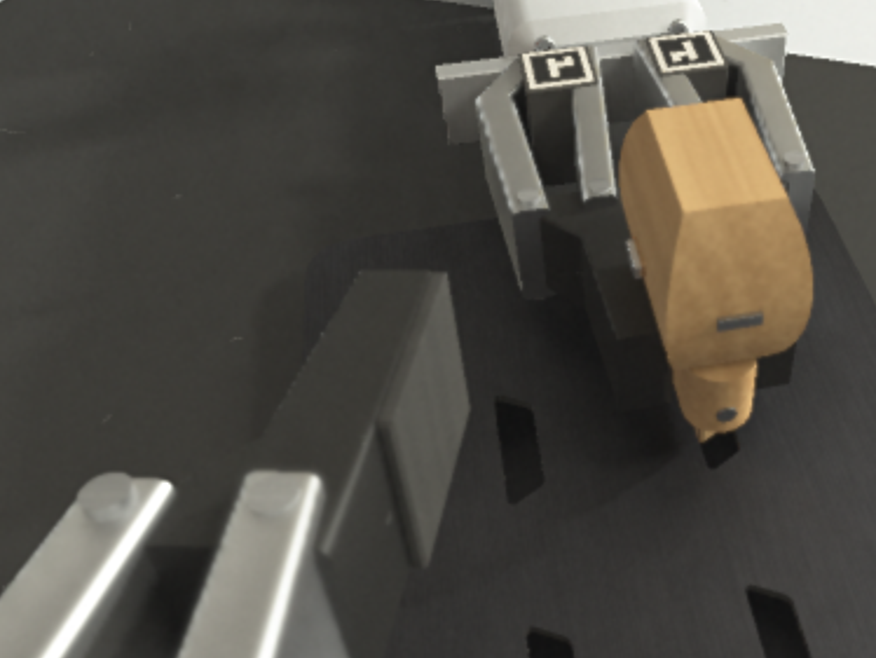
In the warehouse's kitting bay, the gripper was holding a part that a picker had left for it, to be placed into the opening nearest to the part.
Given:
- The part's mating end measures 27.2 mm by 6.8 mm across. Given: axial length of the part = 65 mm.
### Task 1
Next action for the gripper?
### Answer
Move the part 2.4 mm to the right and 0.6 mm further from the camera. Then slide it straight in.

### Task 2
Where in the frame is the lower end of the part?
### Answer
(699, 401)

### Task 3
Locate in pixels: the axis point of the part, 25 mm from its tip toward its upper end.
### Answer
(703, 319)

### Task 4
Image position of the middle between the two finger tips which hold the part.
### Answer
(707, 362)

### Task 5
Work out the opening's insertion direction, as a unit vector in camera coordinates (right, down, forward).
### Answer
[0.03, 0.68, 0.73]

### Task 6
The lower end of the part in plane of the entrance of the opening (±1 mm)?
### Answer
no

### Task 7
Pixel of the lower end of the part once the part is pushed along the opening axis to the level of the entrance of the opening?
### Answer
(698, 414)

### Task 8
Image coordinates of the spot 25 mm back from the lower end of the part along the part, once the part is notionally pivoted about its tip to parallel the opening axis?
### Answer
(703, 319)
